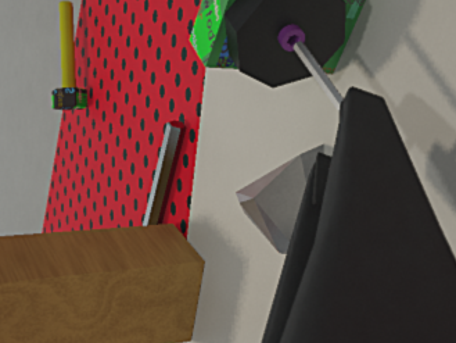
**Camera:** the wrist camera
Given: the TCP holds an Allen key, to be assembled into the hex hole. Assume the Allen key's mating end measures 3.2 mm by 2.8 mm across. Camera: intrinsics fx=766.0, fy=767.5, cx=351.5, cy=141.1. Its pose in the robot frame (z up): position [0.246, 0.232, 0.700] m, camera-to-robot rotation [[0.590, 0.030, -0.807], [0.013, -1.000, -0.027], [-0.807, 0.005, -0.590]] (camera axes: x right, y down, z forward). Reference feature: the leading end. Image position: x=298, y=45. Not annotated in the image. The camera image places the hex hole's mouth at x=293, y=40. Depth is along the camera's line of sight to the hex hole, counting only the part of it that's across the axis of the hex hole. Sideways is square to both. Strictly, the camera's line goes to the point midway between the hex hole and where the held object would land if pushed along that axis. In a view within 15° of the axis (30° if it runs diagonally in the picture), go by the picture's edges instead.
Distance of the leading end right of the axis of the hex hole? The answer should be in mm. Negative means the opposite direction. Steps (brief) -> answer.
Leading end at x=298, y=45, hex hole at x=293, y=40
Gap along the axis ≈ 2.1 mm
Pushed straight in, it lands at x=295, y=40
Its miss has a component of 1.1 px right
Scale that way ≈ 3.71 px/mm
Offset = 1.1 / 3.71 = 0.3 mm
=> 0.3
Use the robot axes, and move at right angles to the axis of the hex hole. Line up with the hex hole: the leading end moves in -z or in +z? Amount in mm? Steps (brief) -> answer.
Move right ≈ -0.3 mm, along [0.47, 0.60, -0.64]
Move away from the camera ≈ -0.4 mm, along [-0.40, -0.51, -0.76]
z: -0.3 × -0.64 + -0.4 × -0.76 = 0.5 mm
=> +z, 0.5 mm
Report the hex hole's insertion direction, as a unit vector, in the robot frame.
[-0.79, 0.62, 0.00]
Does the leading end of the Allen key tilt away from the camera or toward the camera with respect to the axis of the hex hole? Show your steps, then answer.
Leading end at x=298, y=45
20 mm back along its center line: x=333, y=93
If it were straight, that would be at x=331, y=90
The difference has a component of 4.7 px away from the camera
At about 2.66 px/mm, that's 4.7 / 2.66 = 1.8 mm
Its rear end leans asin(1.8 / 20) = 5° that way, so its leading end points toward the camera
=> Toward
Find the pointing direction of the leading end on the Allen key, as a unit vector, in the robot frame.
[-0.75, 0.66, 0.06]
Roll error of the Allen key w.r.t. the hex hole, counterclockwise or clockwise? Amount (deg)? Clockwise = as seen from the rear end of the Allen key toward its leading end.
Can't tell exactly from this view: somewhere between 17° clockwise and 20° counterclockwise. A closer look or another angle would help.
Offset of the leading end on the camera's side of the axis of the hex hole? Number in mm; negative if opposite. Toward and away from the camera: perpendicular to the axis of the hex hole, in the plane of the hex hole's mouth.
-0.4
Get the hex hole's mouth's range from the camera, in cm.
20.9 cm
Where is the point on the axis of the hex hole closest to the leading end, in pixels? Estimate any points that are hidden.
x=296, y=45
